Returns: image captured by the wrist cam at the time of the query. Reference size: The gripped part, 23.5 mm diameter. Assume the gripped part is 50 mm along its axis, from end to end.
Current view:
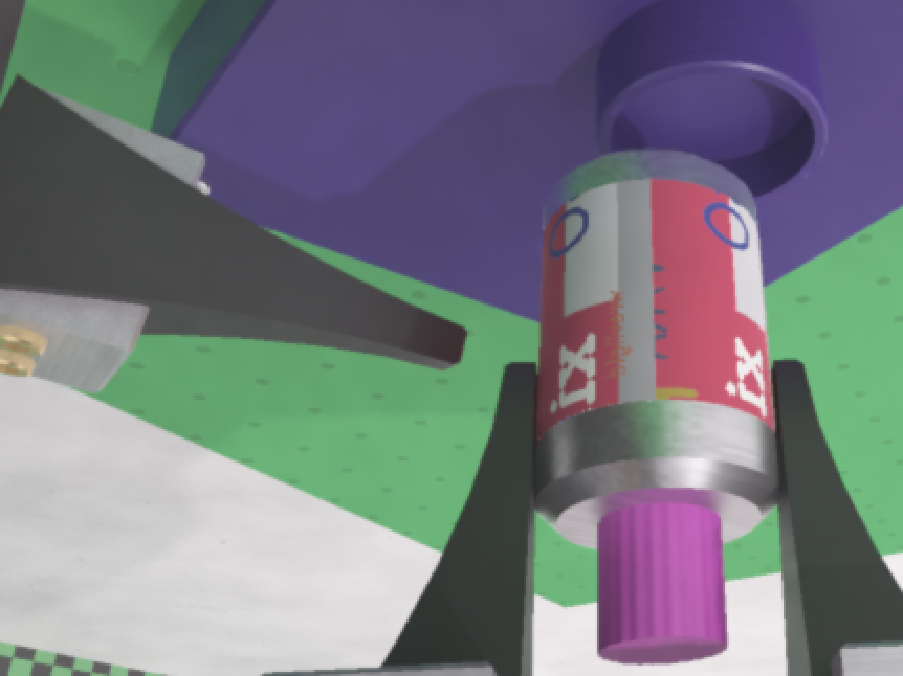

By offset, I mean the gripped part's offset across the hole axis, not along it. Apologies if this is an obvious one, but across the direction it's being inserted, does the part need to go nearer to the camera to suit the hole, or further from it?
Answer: further
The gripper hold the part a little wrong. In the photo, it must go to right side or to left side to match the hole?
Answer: Right side
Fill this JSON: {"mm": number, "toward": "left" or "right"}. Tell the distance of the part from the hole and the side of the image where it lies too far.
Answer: {"mm": 8, "toward": "left"}
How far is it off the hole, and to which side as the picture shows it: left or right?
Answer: 8 mm to the left
